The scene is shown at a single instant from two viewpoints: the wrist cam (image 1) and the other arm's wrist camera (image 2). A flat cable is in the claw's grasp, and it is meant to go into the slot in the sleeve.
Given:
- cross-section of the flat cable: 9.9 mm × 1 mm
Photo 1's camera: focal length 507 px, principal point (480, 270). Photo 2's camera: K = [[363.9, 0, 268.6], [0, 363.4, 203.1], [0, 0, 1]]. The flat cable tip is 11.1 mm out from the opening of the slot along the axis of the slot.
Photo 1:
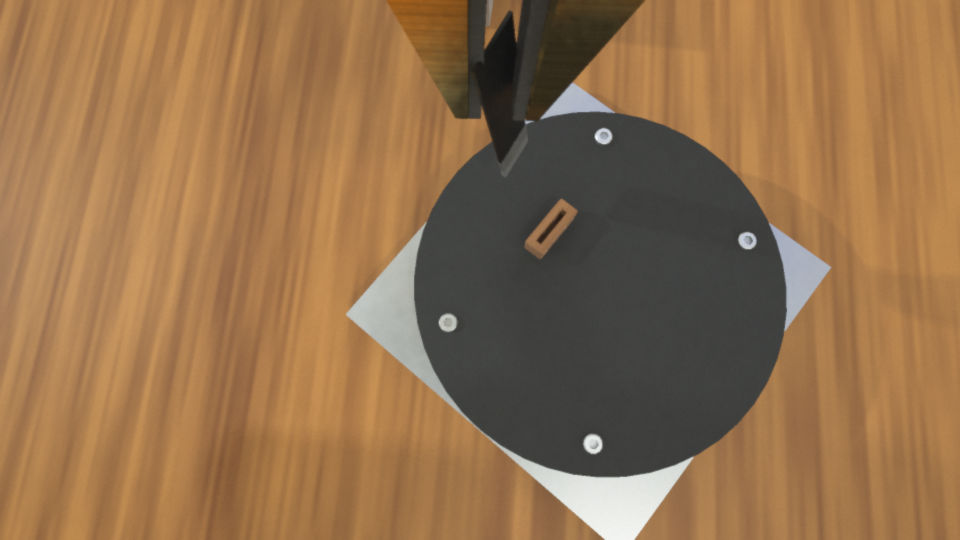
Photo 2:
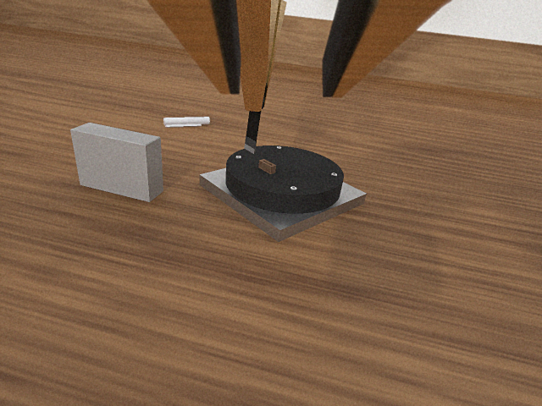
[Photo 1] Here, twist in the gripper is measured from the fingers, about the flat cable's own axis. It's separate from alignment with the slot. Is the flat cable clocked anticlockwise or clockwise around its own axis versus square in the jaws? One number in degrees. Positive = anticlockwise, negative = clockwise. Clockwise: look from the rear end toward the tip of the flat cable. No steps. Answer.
-30

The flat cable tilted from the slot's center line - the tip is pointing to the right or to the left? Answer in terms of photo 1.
right

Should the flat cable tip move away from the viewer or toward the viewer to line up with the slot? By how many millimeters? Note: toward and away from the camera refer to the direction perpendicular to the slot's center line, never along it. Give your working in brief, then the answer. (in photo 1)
Photo 1: tip at (515, 158), slot at (551, 226)
Photo 2: tip at (249, 150), slot at (267, 162)
Let g be the gap along the axis, d the offset away from photo 1's camera, and s the offset to the right in photo 1
s ≈ -12.0 mm
In photo 1 it looks 11.4 mm out along the axis: 0.29 g + 0.94 d + 0.16 s = 11.4
In photo 2 it looks 7.2 mm out along the axis: 0.92 g + 0.13 d + 0.37 s = 7.2
Solving: g = 11.1 mm, d = 10.7 mm
Final answer: 10.7 mm toward

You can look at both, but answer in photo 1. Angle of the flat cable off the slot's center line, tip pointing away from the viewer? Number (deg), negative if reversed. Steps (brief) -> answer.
Tip at (515, 158)
30 mm back along its center line: (503, 101)
If it were straight, that would be at (521, 87)
The difference has a component of 16.2 px toward the viewer
At about 5.37 px/mm, that's 16.2 / 5.37 = 3.0 mm
Its rear end leans asin(3.0 / 30) = 6° that way, so its tip points away from the viewer
Final answer: 6

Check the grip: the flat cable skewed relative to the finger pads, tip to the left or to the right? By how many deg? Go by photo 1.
9 degrees right

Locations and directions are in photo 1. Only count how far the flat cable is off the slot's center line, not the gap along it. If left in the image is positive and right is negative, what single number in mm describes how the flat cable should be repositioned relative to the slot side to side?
-12.0 mm

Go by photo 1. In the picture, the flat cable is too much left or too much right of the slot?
Too much left

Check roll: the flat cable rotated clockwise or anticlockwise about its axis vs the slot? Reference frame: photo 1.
anticlockwise

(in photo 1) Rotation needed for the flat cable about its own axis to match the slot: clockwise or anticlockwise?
clockwise
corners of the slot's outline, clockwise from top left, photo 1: (562, 208), (567, 212), (541, 243), (536, 240)
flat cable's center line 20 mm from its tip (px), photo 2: (253, 125)
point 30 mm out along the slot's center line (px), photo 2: (271, 124)
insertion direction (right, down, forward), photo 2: [-0.10, 0.87, 0.49]
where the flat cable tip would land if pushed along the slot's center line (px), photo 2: (248, 164)
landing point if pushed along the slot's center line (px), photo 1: (513, 176)

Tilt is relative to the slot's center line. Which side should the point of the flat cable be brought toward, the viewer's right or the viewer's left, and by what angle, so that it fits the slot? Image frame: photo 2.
The viewer's right, 4°
